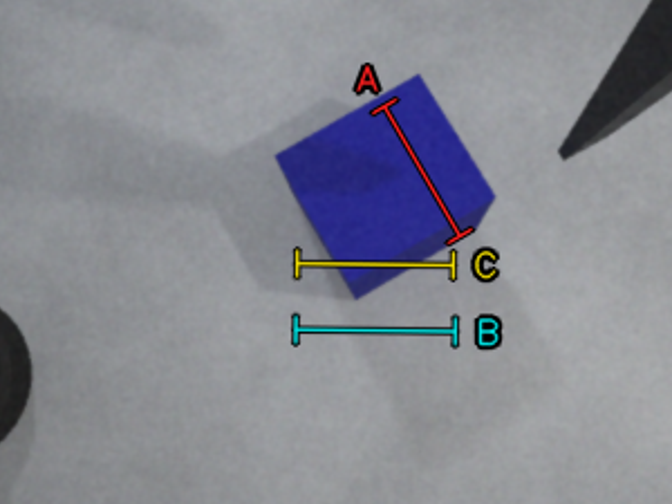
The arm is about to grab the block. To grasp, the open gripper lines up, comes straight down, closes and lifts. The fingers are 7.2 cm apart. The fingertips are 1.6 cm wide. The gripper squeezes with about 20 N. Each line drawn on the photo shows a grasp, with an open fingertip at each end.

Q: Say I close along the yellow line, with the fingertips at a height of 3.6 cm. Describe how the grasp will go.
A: It slips out as the fingers close.
